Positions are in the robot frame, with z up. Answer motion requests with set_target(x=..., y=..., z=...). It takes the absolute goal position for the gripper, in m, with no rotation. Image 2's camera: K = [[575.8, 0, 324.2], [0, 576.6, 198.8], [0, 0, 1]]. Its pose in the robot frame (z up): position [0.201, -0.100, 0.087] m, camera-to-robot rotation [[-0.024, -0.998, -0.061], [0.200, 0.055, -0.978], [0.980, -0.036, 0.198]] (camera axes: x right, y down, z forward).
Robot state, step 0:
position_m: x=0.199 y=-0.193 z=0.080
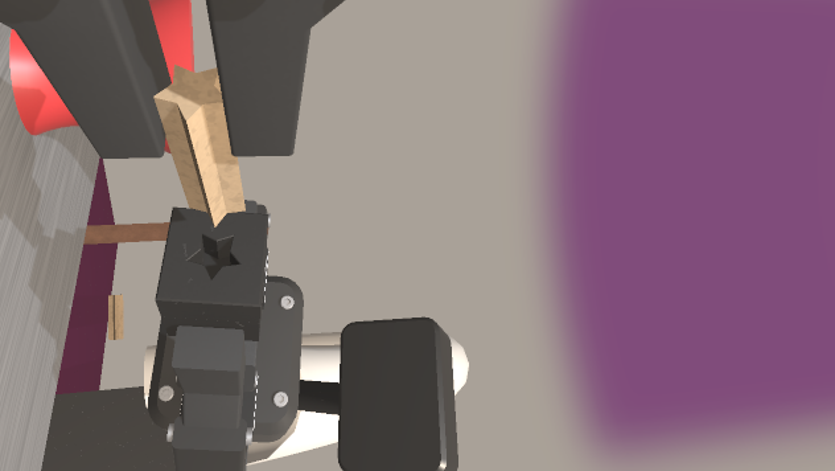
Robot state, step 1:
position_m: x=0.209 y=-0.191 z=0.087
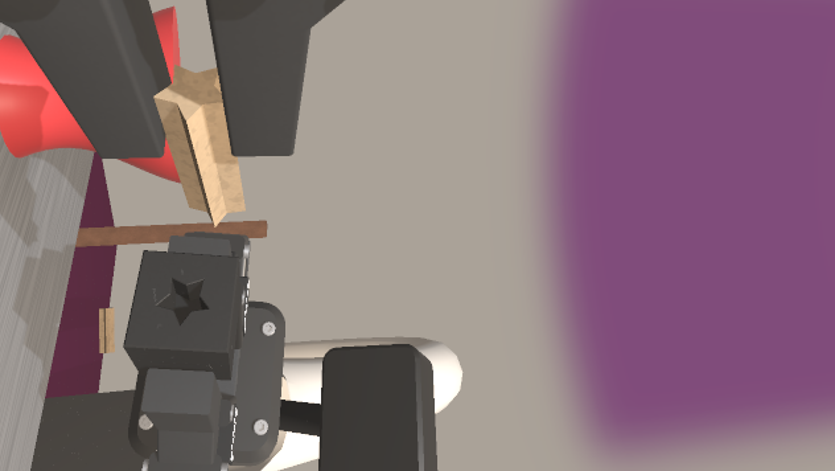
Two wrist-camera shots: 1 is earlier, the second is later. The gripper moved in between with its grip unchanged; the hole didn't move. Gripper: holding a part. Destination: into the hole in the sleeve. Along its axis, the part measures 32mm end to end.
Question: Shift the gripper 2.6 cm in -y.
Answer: set_target(x=0.209, y=-0.217, z=0.087)
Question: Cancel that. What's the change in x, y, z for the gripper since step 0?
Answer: x=0.010 y=0.002 z=0.007
